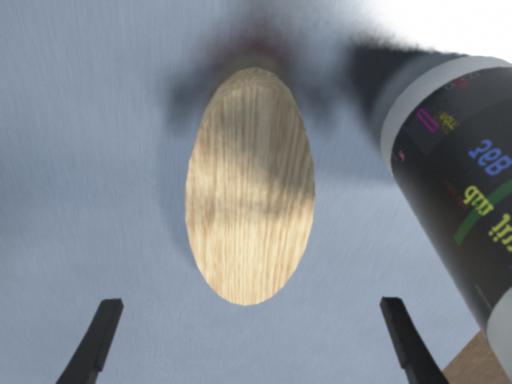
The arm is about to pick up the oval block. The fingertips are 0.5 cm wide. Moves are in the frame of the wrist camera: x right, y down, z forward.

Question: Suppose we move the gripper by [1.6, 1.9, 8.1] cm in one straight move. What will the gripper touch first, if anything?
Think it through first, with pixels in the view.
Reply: Path of the gripper's tip: [252, 301] to [280, 291]
Height above the table: 6.6 cm to 1.4 cm
Nothing is in the way.
Answer: Nothing

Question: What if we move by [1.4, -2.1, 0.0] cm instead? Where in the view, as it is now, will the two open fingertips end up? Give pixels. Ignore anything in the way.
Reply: [163, 243] and [420, 242]

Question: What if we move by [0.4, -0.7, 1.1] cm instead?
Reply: [144, 274] and [381, 272]

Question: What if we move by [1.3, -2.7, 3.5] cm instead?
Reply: [181, 218] and [382, 217]

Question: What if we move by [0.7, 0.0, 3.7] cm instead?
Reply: [168, 276] and [365, 275]
